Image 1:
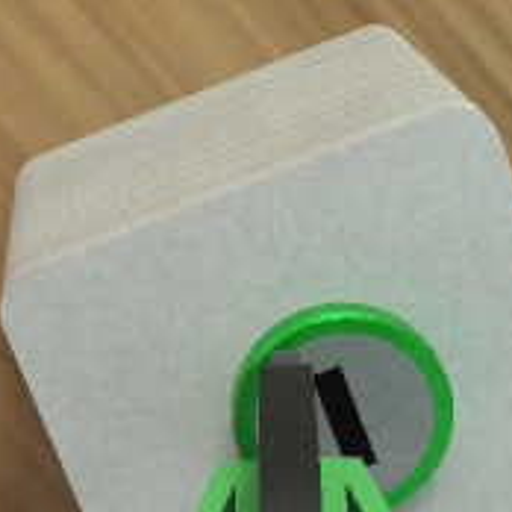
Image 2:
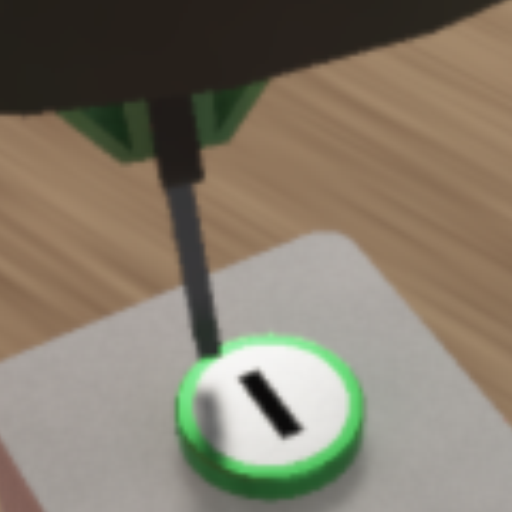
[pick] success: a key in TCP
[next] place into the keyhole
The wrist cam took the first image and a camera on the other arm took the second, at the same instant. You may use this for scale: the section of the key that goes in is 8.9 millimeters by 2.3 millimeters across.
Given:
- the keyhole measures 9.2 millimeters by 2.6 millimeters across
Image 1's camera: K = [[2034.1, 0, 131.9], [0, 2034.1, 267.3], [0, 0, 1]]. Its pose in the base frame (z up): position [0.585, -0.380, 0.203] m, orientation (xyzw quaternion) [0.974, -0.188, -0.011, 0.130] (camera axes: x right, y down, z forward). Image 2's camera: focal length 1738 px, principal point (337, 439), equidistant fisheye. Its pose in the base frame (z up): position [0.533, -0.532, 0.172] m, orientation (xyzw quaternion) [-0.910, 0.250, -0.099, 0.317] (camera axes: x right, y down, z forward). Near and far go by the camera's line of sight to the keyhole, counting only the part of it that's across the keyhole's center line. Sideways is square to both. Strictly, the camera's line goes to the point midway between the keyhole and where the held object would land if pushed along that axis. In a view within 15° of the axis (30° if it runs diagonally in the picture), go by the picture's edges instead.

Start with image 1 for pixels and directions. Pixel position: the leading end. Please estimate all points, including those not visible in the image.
(285, 367)
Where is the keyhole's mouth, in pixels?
(344, 419)
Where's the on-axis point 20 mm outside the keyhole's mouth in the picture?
(379, 509)
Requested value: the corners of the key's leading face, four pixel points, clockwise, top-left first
(270, 351), (299, 350), (300, 382), (271, 383)
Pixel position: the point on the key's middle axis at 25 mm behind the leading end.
(290, 490)
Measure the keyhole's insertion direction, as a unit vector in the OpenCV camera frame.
[-0.03, -0.26, 0.97]
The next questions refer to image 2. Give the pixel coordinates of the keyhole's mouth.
(269, 403)
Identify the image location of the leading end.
(206, 344)
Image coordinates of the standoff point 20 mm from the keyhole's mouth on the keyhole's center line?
(268, 255)
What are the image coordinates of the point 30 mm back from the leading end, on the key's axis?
(165, 116)
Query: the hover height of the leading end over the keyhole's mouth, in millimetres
3 mm
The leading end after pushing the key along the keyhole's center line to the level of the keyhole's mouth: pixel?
(207, 366)
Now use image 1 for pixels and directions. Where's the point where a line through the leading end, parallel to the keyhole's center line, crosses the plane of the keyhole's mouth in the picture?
(281, 355)
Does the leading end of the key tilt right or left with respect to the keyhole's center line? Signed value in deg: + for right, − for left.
5
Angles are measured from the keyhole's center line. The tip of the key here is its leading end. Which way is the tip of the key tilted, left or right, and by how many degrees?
Right, 5 degrees
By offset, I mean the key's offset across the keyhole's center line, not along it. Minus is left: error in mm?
-3 mm
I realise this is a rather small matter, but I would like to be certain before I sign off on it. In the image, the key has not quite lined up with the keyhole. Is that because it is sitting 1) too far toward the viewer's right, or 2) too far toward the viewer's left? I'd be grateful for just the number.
2
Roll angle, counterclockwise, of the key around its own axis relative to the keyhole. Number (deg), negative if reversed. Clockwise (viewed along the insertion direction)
-18
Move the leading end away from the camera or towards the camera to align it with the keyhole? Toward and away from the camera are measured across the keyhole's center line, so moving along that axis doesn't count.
away
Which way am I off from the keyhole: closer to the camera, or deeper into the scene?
Closer to the camera.
